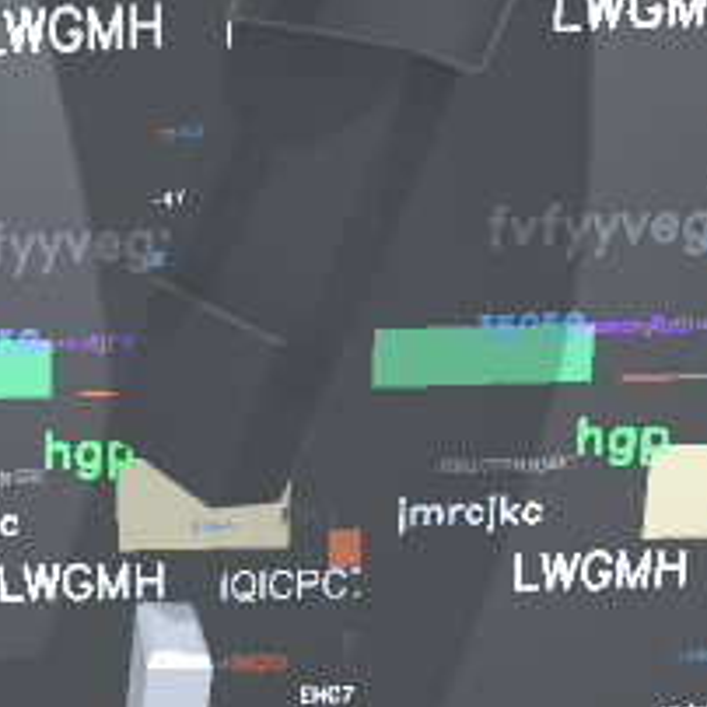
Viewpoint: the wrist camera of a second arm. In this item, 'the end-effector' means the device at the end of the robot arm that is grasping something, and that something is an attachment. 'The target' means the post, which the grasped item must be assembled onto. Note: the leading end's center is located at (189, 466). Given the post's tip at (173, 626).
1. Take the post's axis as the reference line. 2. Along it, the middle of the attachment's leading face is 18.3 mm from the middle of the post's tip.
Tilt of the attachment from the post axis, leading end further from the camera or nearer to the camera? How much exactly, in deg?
further, 3 deg
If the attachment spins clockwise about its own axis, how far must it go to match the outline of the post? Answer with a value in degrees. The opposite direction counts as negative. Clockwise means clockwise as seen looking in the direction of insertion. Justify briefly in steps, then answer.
Across its leading end, its midline runs from (138, 430) to (248, 507)
Matched to the post, that would run from (180, 436) to (200, 502)
So it's rolled about 36° anticlockwise
Answer: 36
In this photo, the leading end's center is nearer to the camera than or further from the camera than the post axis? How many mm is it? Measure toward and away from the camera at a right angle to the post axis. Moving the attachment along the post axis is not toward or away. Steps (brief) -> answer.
Leading end at (189, 466), post at (173, 626)
Gap along the axis ≈ 18.3 mm
Pushed straight on, it lands at (174, 606)
Its miss has a component of 20.0 px further from the camera
Scale that way ≈ 3.71 px/mm
Offset = 20.0 / 3.71 = 5.4 mm
Answer: further, 5.4 mm
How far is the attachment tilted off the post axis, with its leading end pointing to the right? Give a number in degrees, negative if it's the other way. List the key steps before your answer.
Leading end at (189, 466)
30 mm back along its center line: (285, 202)
If it were straight, that would be at (220, 191)
The difference has a component of 65.5 px to the right
At about 9.94 px/mm, that's 65.5 / 9.94 = 6.6 mm
Its rear end leans asin(6.6 / 30) = 13° that way, so its leading end points to the left
Answer: -13
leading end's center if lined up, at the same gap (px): (189, 480)
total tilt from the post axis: 13 deg
